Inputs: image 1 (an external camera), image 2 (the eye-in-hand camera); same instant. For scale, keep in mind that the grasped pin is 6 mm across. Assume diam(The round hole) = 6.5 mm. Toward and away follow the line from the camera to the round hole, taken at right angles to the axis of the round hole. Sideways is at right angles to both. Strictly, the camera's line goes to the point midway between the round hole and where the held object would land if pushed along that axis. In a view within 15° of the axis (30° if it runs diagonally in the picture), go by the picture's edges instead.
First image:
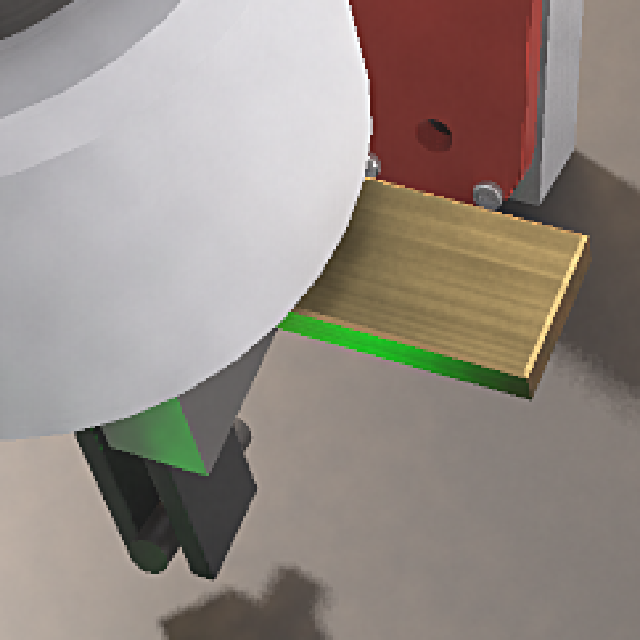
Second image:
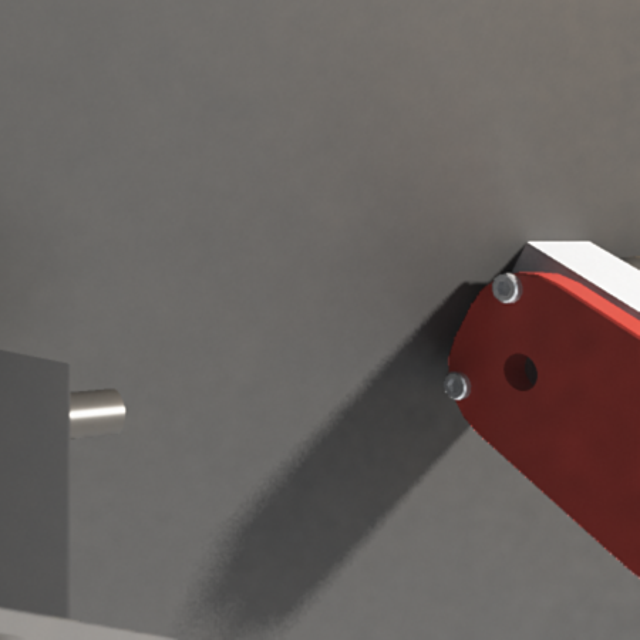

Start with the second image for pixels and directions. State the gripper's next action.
It's lined up and straight, so guide it straight in.
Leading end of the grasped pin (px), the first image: (233, 431)
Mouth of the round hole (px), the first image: (434, 135)
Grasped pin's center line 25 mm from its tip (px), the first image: (159, 539)
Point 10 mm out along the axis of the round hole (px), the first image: (411, 169)
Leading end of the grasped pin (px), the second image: (114, 411)
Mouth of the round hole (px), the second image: (520, 372)
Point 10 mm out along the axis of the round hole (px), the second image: (480, 376)
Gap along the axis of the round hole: 79.8 mm
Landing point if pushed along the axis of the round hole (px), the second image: (520, 371)
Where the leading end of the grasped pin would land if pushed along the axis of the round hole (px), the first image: (433, 136)
